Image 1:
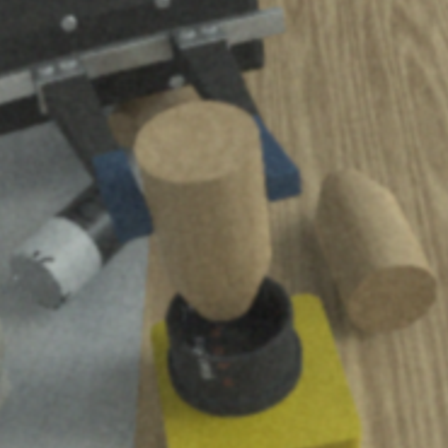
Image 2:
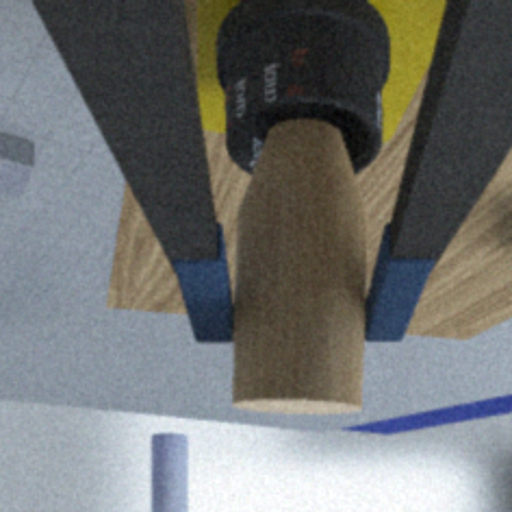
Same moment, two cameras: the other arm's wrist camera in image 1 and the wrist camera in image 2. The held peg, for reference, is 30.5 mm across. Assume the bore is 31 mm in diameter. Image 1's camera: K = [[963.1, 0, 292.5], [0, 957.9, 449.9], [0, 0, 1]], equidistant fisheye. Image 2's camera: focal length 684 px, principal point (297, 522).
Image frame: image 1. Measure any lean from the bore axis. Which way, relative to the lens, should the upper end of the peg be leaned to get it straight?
Away from the lens
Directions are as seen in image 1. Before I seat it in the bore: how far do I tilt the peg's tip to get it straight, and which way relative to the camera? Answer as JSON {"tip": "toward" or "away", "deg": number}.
{"tip": "toward", "deg": 5.0}
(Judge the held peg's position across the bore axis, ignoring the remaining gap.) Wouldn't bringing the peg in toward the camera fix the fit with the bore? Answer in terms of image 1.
Yes
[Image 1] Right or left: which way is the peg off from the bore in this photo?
It's off to the left.
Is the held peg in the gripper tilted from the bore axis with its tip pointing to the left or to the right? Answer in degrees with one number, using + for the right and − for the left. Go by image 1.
+1.3
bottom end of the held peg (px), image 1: (223, 298)
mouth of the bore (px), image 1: (228, 312)
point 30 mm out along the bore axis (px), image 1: (218, 235)
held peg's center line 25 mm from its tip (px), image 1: (213, 239)
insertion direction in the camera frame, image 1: [0.04, 0.58, 0.81]
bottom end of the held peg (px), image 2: (304, 138)
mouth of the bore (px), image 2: (304, 148)
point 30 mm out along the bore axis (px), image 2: (305, 273)
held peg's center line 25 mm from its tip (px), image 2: (301, 250)
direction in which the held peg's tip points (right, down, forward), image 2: [0.03, -1.00, -0.06]
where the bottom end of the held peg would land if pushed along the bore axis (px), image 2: (304, 134)
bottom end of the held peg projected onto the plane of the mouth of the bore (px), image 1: (223, 300)
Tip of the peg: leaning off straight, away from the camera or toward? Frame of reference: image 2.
Toward
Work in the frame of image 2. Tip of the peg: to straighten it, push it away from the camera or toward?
Away
